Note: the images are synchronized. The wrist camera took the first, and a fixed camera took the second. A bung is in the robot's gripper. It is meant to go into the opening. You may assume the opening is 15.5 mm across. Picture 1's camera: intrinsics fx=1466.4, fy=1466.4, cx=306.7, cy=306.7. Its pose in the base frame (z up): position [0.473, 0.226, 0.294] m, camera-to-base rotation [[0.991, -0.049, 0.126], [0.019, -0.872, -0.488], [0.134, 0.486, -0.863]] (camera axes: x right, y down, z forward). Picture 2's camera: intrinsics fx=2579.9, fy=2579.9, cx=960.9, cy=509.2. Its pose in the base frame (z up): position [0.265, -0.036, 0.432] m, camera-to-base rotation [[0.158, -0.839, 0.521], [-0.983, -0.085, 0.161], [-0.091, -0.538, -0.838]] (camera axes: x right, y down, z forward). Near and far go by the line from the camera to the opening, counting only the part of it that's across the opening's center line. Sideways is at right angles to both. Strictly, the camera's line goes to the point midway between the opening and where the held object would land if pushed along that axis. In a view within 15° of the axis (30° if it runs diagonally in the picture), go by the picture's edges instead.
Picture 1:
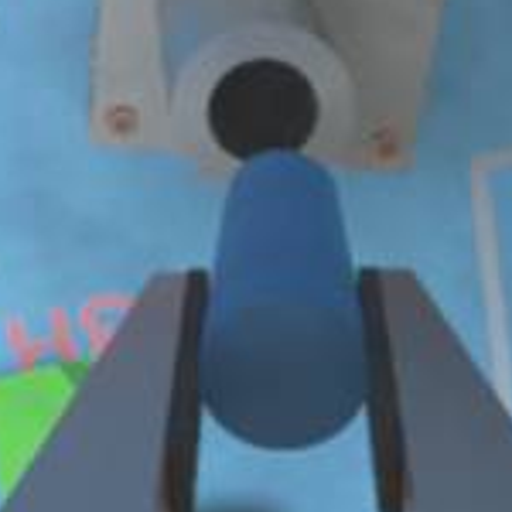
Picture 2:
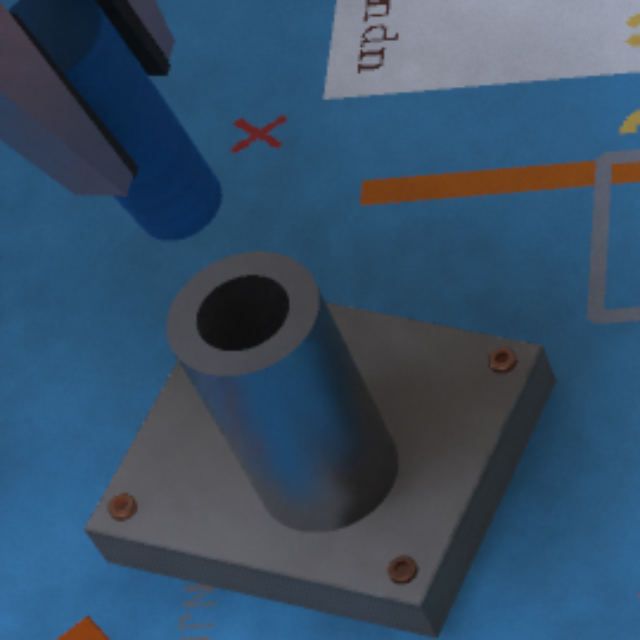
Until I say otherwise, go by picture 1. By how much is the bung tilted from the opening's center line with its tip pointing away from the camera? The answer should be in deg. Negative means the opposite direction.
5
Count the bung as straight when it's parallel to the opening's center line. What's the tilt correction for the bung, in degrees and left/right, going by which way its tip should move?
6° left
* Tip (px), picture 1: [282, 203]
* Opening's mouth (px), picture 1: [263, 112]
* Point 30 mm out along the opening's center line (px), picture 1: [290, 205]
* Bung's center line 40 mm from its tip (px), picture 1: [283, 360]
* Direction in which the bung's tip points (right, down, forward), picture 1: [-0.02, -0.44, 0.90]
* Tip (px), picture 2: [180, 203]
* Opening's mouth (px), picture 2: [242, 312]
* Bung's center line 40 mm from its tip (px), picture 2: [57, 47]
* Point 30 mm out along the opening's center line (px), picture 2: [179, 195]
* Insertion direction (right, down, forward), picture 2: [0.09, 0.54, 0.84]
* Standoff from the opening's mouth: 29.2 mm
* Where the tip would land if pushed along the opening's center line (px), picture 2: [241, 317]
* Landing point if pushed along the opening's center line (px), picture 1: [256, 112]
